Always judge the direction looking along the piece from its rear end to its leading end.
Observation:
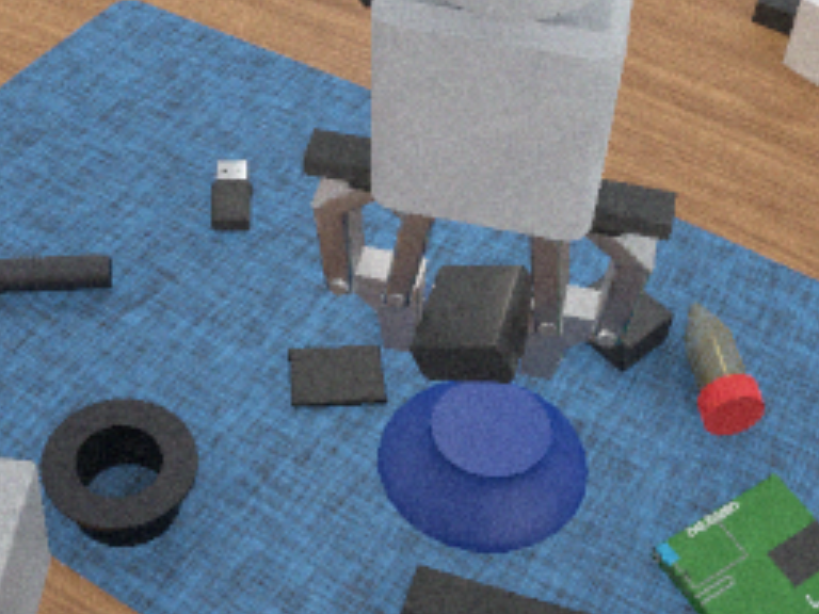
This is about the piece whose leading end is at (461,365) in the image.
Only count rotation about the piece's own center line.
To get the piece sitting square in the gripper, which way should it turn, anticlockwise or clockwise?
Anticlockwise

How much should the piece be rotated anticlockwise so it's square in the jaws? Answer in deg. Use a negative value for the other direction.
21
